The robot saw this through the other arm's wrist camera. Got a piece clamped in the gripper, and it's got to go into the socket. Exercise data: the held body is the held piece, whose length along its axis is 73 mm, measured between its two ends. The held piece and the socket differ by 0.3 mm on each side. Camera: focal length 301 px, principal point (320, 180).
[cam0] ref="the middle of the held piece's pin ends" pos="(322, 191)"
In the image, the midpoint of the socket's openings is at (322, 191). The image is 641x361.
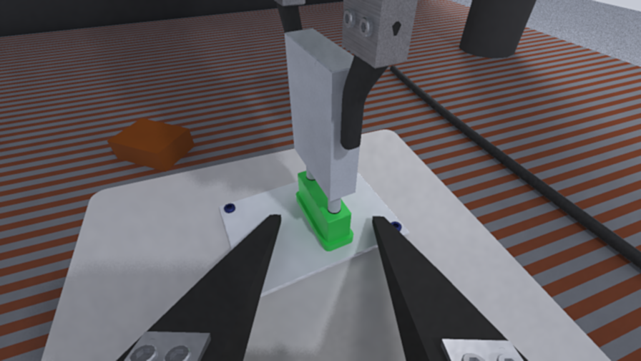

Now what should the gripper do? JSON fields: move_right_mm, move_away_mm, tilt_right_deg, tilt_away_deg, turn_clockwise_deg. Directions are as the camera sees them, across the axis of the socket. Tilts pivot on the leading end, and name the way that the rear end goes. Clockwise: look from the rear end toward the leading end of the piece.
{"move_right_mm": 0.0, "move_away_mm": 0.1, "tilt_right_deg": 0, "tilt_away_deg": 0, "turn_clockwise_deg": 0}
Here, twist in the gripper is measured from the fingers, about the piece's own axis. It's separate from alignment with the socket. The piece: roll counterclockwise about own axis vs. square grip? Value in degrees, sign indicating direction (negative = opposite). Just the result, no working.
0
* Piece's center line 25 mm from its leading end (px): (322, 153)
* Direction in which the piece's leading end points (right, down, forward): [0.01, 0.73, 0.68]
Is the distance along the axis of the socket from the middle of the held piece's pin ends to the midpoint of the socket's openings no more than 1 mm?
Yes
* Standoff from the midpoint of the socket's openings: 0.2 mm
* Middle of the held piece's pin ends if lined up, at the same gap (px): (322, 191)
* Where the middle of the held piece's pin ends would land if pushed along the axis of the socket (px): (322, 192)
